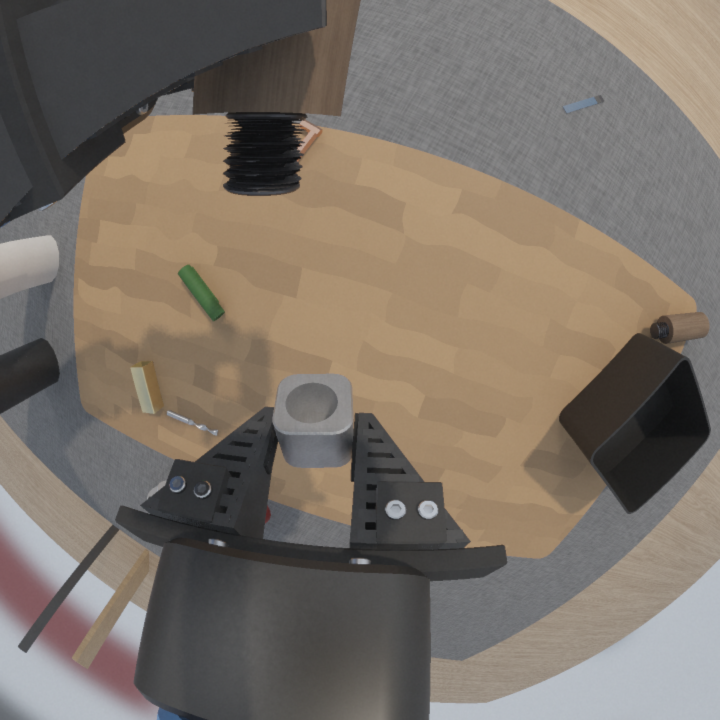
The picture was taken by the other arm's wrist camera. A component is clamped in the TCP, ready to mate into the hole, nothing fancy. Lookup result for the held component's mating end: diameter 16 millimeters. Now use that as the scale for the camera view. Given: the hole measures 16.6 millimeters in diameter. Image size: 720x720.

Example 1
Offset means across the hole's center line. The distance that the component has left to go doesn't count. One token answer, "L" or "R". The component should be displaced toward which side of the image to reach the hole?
R
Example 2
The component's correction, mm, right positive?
5.5 mm
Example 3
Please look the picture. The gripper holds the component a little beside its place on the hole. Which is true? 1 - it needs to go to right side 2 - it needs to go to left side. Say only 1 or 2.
1
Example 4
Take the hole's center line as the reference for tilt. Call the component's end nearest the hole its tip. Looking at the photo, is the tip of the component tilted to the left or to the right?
To the left.
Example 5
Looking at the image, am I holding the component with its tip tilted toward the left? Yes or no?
Yes
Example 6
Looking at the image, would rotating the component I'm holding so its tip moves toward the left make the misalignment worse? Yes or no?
Yes
